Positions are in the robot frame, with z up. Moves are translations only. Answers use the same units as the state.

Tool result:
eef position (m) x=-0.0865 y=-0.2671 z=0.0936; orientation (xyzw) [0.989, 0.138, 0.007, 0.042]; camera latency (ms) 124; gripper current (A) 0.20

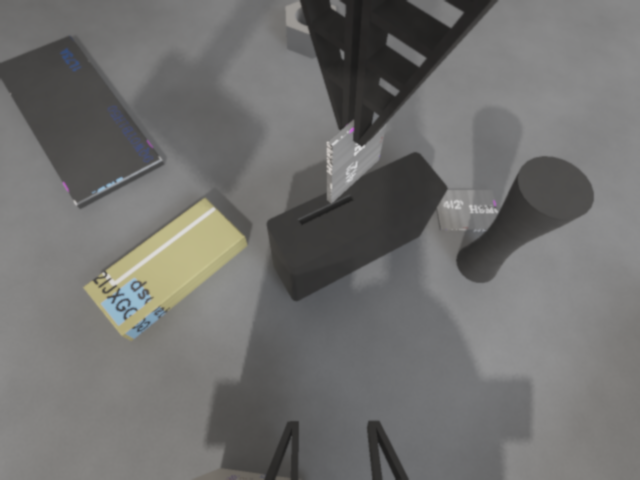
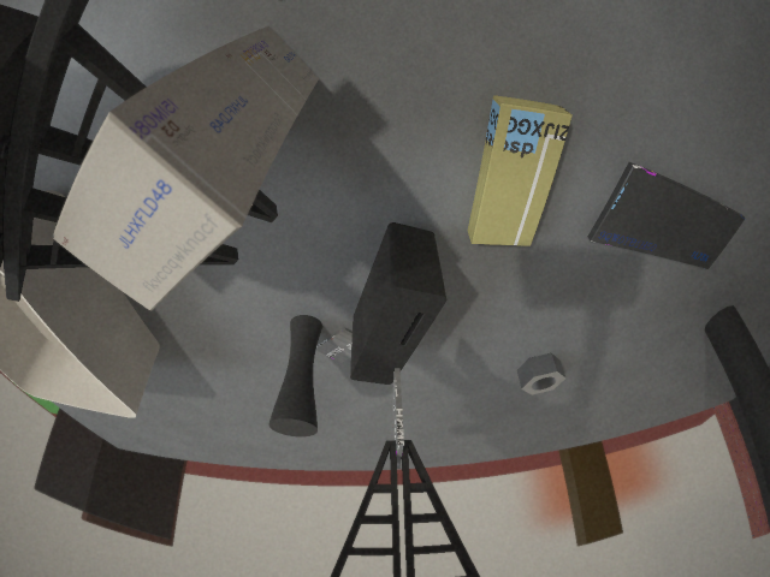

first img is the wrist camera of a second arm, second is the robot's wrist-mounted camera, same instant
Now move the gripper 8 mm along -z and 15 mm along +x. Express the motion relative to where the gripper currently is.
x=0.0150 y=0.0000 z=-0.0080
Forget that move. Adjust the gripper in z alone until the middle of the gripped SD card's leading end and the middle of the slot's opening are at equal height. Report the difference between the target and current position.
x=0.0000 y=0.0000 z=-0.0254
